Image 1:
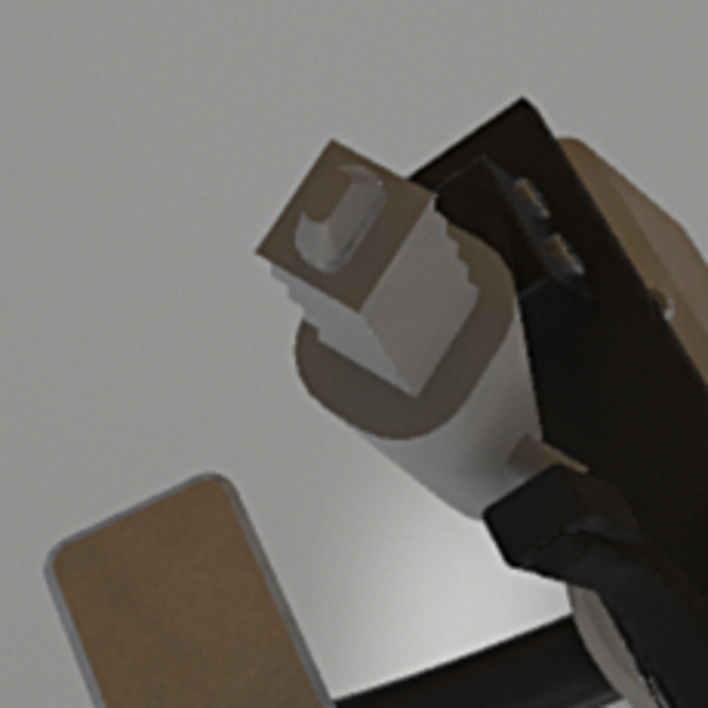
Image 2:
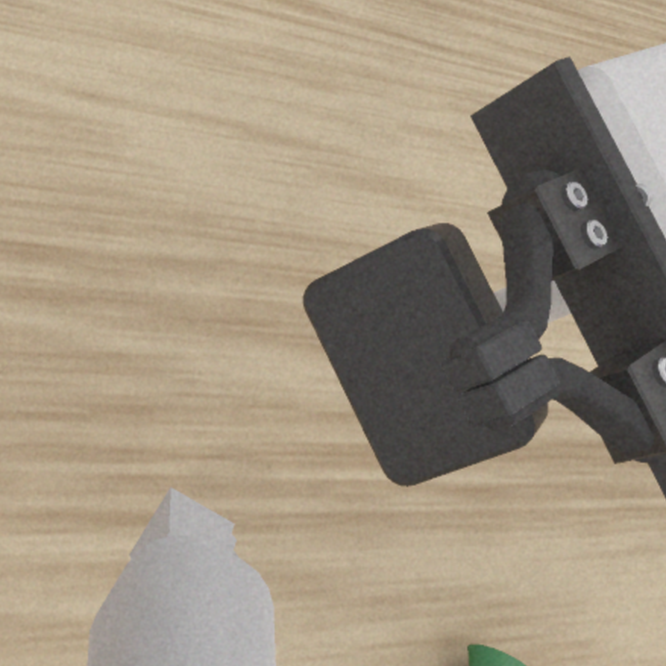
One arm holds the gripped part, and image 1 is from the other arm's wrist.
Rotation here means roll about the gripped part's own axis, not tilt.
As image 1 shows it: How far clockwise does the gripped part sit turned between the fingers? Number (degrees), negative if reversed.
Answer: -30.3
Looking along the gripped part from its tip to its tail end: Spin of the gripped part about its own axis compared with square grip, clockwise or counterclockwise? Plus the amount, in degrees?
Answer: Counterclockwise, 30.3 deg
